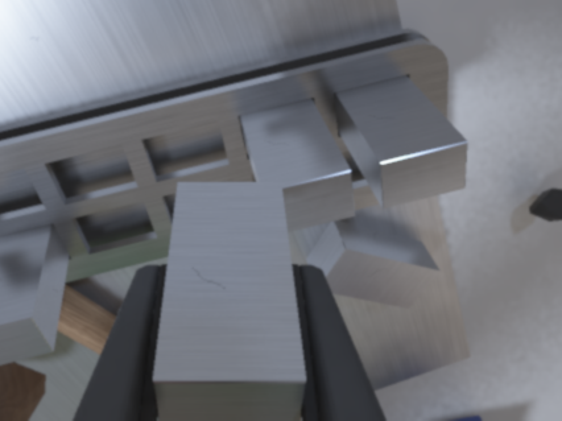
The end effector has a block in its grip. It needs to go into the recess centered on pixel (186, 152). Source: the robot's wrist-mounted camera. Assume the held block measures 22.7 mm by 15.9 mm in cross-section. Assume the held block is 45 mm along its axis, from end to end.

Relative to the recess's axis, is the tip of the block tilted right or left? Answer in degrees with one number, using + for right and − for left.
8
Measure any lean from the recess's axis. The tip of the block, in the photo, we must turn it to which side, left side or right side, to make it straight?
left
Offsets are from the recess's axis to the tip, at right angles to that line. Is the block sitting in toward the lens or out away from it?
in
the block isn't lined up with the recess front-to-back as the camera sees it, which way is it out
forward, toward the camera
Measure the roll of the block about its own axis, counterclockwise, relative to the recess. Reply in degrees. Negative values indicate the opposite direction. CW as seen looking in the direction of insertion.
-11
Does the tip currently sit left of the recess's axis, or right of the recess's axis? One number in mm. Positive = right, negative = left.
8.9
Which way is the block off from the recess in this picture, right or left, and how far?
Right, 8.9 mm
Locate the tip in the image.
[229, 207]
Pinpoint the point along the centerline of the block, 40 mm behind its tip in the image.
[229, 381]
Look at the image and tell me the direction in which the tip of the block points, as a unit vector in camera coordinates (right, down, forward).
[0.00, -0.54, 0.84]
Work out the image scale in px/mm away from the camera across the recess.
2.6
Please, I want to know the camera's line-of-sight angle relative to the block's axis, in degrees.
44 degrees
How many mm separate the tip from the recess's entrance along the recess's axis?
44.3 mm
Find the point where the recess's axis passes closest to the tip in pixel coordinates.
[198, 259]
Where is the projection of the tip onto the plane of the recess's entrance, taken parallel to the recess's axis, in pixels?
[209, 108]
